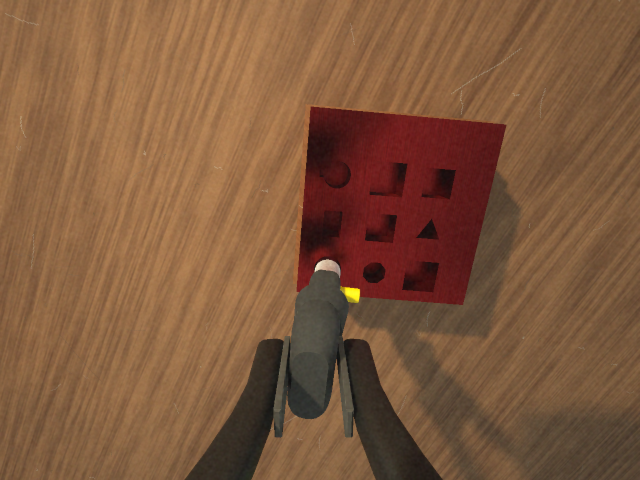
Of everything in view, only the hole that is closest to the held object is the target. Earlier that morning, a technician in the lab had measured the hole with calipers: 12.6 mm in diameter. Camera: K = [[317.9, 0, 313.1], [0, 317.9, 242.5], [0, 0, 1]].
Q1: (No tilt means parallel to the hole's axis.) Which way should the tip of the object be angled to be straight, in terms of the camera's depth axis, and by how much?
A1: Away from the camera, 3°
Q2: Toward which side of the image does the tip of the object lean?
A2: Right
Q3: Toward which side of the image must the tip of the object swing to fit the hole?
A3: Left
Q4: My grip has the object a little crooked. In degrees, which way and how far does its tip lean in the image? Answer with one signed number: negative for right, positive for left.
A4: -7°
